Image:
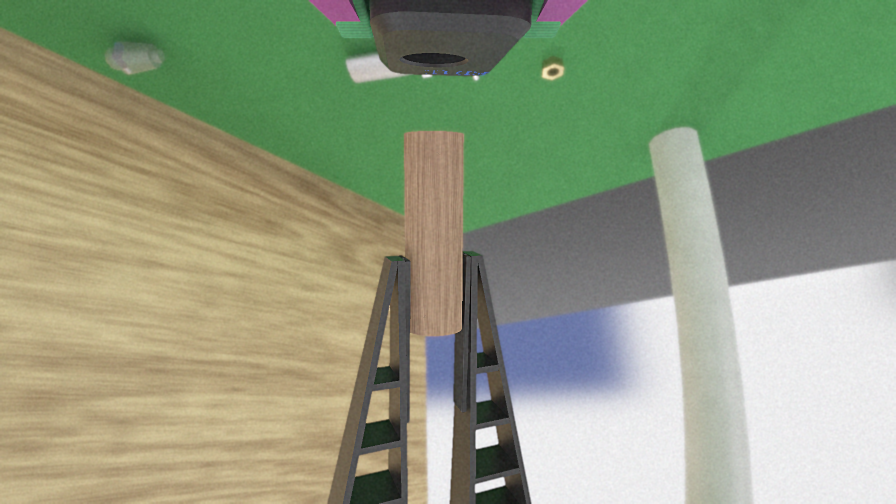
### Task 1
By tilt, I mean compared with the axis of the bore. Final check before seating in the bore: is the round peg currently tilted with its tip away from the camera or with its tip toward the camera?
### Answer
It is tilted with its tip 2° away from the camera.
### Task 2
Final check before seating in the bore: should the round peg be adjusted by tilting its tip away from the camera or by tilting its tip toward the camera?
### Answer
It should be adjusted by tilting its tip 2° toward the camera.
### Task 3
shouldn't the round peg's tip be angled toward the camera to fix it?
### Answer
yes
